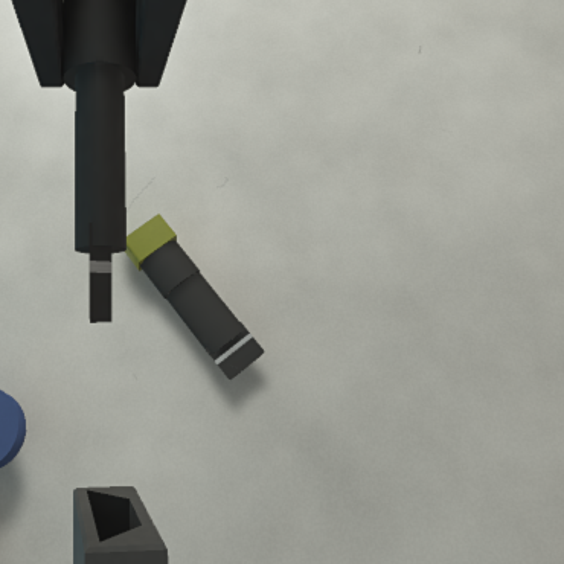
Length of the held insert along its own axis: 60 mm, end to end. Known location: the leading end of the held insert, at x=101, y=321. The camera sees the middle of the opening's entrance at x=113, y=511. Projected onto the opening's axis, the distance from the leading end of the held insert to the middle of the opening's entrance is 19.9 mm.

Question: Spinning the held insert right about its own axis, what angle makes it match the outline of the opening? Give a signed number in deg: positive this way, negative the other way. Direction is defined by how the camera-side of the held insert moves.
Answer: +5

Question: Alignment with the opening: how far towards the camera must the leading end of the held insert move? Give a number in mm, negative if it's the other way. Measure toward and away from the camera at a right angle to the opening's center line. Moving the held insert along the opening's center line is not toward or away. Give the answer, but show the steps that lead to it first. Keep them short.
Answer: Leading end at x=101, y=321, opening at x=113, y=511
Gap along the axis ≈ 19.9 mm
Pushed straight in, it lands at x=101, y=476
Its miss has a component of 35.1 px farther from the camera
Scale that way ≈ 2.11 px/mm
Offset = 35.1 / 2.11 = 16.6 mm
Answer: +16.6

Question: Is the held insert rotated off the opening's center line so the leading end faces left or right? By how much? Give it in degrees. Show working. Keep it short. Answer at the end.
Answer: Leading end at x=101, y=321
30 mm back along its center line: x=99, y=114
If it were straight, that would be at x=99, y=114
The difference has a component of 0.0 px right
At about 6.7 px/mm, that's 0.0 / 6.7 = 0.0 mm
Its rear end leans asin(0.0 / 30) = 0° that way
Answer: 0 degrees
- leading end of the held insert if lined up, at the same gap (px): x=112, y=324
